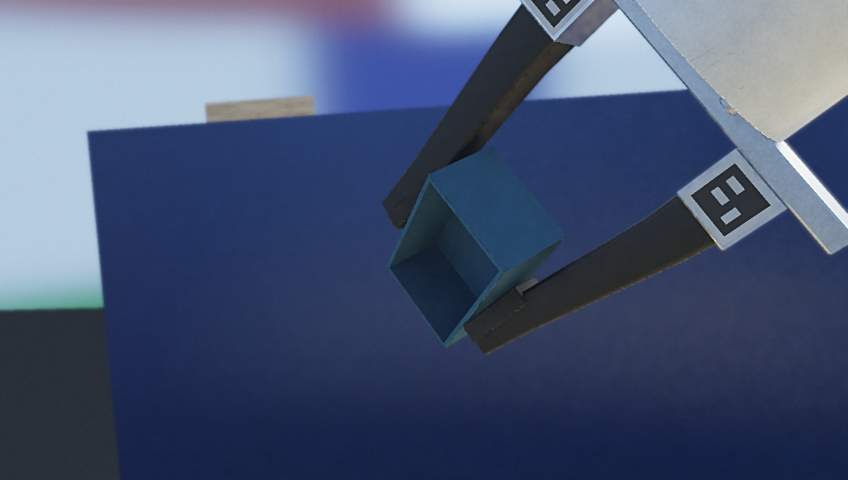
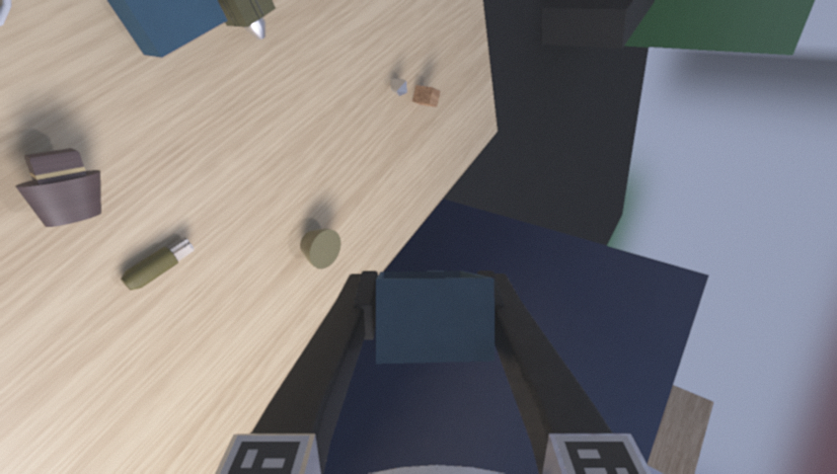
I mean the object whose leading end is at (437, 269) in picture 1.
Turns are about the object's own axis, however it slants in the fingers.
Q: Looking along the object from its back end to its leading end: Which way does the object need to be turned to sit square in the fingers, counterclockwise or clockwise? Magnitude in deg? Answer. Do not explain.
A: 4.3° counterclockwise
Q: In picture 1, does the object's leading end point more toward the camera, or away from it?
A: toward
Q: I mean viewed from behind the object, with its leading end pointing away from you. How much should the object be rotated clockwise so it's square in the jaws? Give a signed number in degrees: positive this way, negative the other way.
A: -4.3
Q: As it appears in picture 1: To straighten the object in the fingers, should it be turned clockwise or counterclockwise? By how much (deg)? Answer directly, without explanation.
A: 4.3° clockwise
